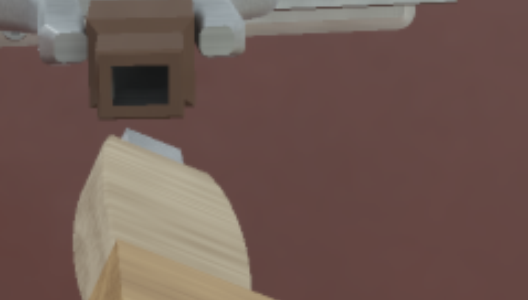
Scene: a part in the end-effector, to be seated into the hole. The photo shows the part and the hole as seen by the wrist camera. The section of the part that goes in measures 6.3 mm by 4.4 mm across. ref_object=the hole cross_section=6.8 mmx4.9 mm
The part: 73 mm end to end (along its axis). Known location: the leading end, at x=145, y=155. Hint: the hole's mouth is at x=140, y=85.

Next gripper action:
Tilt the part's back end 3 deg left, pivoting on its leading end. Roll it 25 deg counterclockwise, as seen from its back end. Shift the part 0.9 mm left and 3.3 mm closer to the camera. Then slide it straight in.
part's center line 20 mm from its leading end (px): x=155, y=223
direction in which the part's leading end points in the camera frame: [-0.06, -0.41, 0.91]
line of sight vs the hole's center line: 15 deg
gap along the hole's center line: 16.9 mm
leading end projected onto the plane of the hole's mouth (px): x=146, y=112
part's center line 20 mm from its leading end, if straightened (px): x=143, y=220
